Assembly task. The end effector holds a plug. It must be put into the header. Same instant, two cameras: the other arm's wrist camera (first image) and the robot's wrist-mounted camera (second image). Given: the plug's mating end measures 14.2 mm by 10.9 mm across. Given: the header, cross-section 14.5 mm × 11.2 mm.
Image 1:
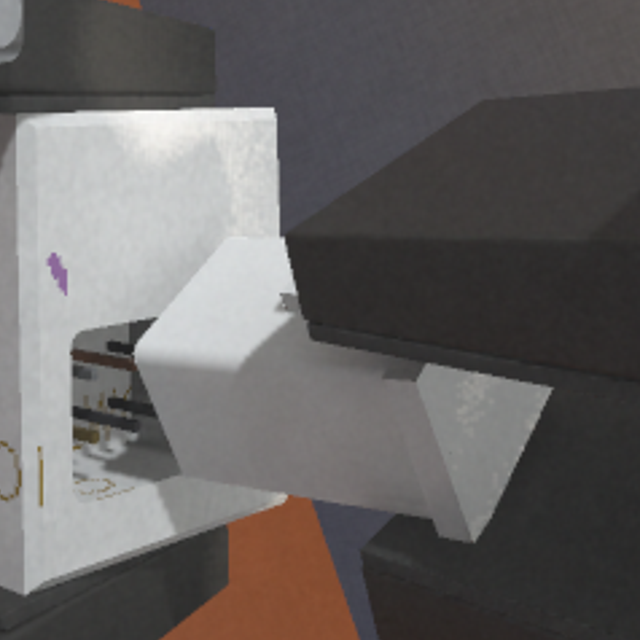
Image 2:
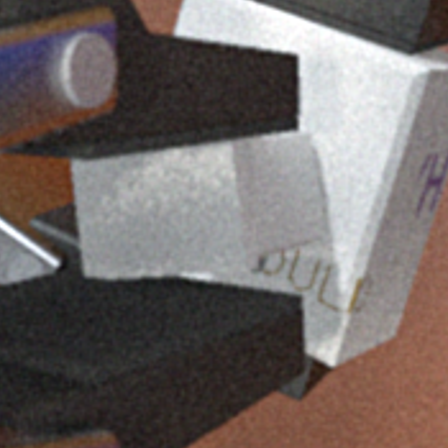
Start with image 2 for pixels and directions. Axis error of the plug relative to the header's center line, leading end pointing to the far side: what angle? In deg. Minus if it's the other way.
5
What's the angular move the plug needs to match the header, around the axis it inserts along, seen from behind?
28 degrees clockwise
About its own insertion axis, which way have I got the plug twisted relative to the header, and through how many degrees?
Counterclockwise, through 28 degrees.
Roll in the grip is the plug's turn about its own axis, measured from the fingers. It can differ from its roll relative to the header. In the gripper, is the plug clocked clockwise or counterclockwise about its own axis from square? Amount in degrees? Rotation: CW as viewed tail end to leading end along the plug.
9° counterclockwise
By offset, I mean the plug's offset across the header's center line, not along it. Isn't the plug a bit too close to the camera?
Yes
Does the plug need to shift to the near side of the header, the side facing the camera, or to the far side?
far
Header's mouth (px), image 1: x=146, y=401
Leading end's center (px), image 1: x=206, y=353
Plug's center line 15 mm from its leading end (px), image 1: x=409, y=370
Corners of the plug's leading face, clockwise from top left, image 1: x=228, y=231, x=276, y=355, x=183, y=484, x=126, y=350
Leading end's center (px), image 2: x=251, y=187
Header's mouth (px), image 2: x=217, y=195
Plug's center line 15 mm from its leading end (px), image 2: x=182, y=201
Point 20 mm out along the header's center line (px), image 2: x=104, y=218
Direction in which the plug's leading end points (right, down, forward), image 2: [0.54, 0.08, 0.84]
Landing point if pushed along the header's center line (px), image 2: x=260, y=186
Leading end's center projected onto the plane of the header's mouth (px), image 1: x=186, y=349
